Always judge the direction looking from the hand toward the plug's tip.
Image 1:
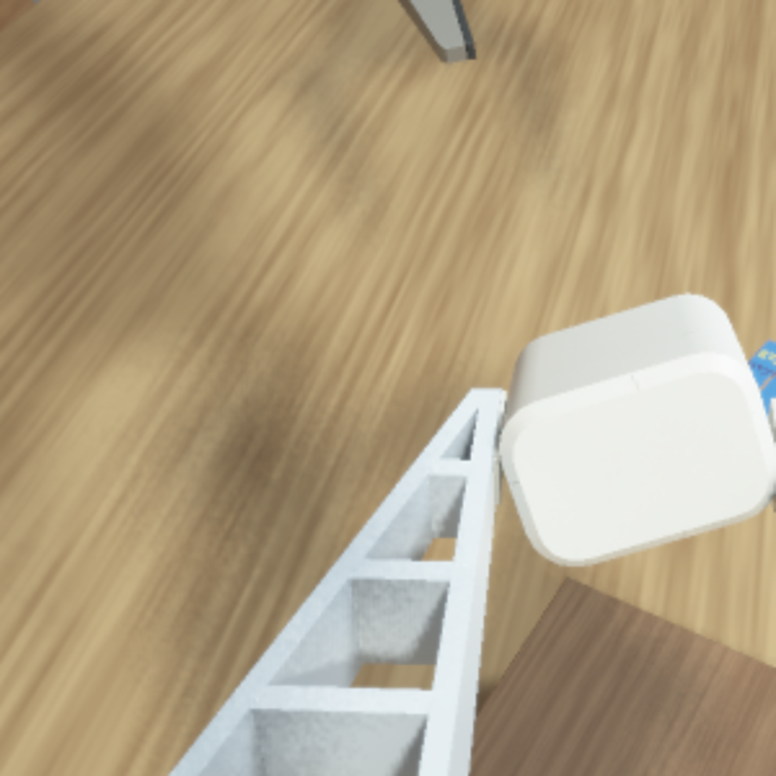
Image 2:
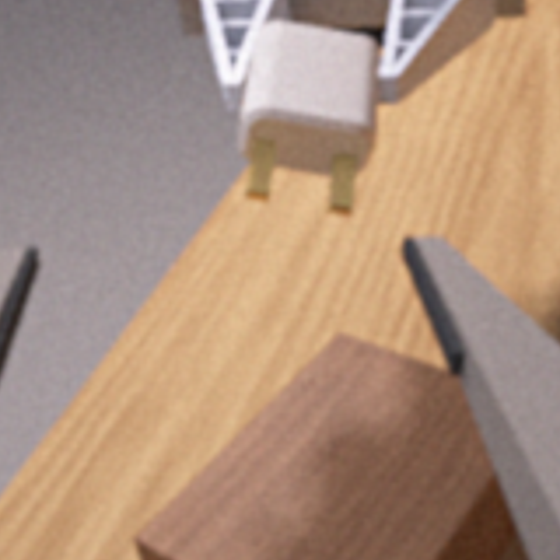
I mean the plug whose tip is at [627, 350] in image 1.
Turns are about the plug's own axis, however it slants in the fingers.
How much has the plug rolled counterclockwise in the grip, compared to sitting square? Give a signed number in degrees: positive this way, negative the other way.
19

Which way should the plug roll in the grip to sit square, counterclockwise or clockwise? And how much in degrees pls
19° clockwise
